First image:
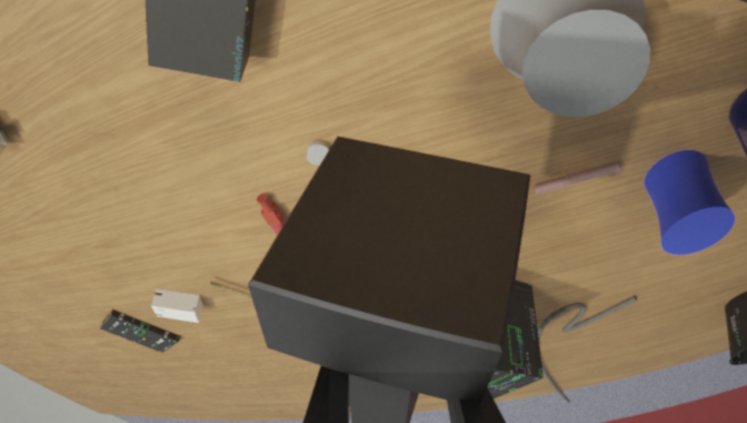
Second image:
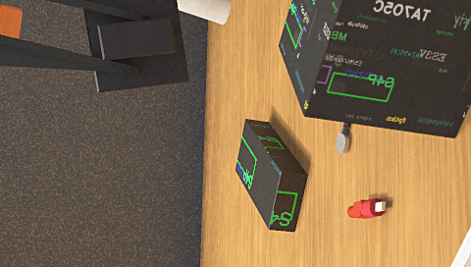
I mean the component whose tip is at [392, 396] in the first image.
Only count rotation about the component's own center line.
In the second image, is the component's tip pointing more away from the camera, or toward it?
Toward
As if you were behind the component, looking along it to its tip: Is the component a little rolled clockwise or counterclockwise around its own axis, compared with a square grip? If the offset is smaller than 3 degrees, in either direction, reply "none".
Clockwise
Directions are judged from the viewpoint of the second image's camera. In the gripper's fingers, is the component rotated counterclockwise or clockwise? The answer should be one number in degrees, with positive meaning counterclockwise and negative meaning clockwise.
+20
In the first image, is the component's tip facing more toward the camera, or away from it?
Away
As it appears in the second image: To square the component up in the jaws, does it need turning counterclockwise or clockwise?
Clockwise
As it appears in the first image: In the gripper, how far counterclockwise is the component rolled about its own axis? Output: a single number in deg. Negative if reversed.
-20
